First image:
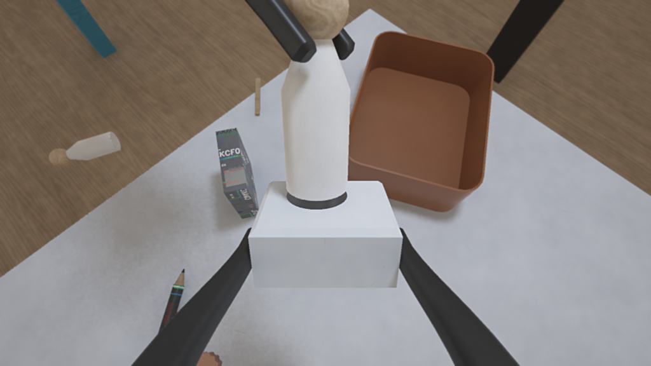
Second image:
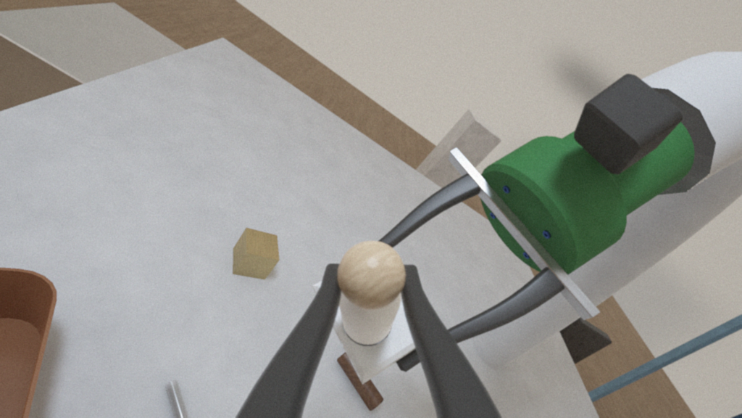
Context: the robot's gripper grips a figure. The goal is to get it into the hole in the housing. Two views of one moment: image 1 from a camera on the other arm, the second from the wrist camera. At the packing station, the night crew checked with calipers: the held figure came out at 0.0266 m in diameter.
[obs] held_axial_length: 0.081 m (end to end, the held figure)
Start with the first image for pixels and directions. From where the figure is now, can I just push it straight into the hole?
Yes. It's lined up and straight, so push it straight in.
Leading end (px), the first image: (316, 187)
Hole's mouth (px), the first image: (317, 194)
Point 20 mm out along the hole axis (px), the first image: (316, 152)
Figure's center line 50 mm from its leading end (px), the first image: (315, 66)
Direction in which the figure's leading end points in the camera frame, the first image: [0.00, 0.91, 0.42]
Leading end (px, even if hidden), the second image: (367, 317)
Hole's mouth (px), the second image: (367, 319)
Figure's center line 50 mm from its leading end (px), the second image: (370, 290)
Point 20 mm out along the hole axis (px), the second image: (368, 310)
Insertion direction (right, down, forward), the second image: [-0.03, 0.48, 0.88]
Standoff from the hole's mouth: 0.37 cm
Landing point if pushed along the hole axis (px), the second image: (367, 319)
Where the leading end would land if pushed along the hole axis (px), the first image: (317, 194)
